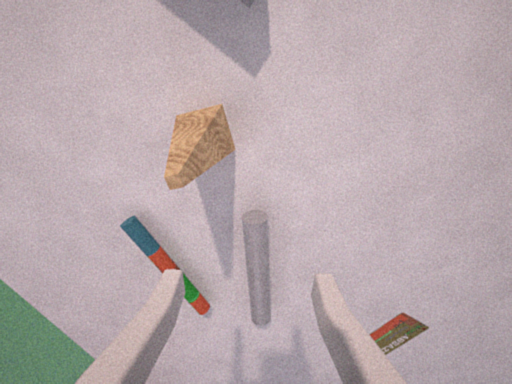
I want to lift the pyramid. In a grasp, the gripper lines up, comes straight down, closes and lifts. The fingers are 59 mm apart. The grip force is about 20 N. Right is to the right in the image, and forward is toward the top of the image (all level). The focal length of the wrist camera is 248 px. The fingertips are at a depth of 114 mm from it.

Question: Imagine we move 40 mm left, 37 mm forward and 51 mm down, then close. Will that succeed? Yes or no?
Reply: Yes

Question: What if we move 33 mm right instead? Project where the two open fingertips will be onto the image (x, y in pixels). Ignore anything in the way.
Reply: (256, 282) and (384, 285)

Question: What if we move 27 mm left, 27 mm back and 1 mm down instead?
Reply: (137, 318) and (253, 320)
